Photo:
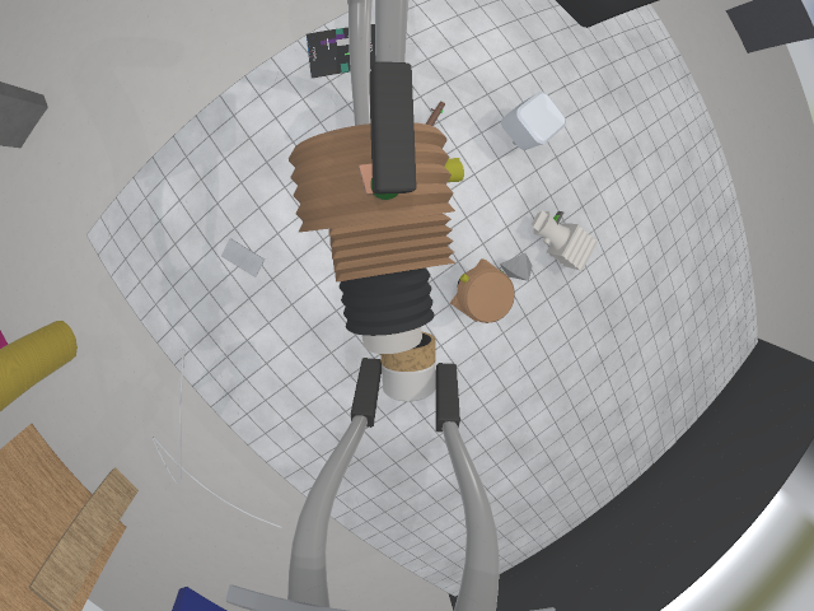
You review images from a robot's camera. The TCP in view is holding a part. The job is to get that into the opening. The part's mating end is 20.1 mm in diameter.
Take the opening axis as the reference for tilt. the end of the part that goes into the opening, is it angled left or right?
right
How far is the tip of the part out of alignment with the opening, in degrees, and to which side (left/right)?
4.7 degrees, right
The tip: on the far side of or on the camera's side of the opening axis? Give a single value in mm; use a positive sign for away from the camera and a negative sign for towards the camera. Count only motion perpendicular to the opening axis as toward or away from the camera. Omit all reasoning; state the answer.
-28
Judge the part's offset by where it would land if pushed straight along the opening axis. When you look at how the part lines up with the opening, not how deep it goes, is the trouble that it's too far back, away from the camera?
No
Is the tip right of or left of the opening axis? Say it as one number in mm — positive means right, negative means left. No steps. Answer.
-6
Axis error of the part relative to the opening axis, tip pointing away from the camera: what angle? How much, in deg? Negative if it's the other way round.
0.9
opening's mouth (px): (407, 339)
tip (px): (393, 342)
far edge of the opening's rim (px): (406, 331)
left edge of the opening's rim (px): (383, 340)
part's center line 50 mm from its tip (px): (372, 191)
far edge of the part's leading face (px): (393, 332)
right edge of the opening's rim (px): (431, 338)
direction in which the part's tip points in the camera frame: [0.12, 0.95, 0.27]
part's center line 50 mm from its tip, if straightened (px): (386, 190)
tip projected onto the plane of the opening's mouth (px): (394, 369)
